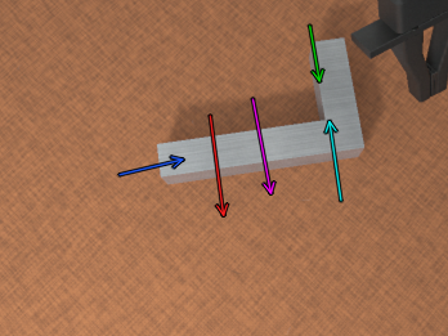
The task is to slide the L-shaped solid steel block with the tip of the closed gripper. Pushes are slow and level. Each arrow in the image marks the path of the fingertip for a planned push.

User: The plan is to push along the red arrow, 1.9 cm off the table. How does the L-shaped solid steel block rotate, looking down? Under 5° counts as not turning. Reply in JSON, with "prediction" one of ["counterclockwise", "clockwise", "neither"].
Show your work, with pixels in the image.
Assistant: The push goes from (210, 115) to (223, 215).
In the image, it goes mostly down.
The center of mass is at (282, 131).
The push's line passes left of the center of mass.
Pushing down, left of the center of mass, turns it counterclockwise.
Answer: {"prediction": "counterclockwise"}
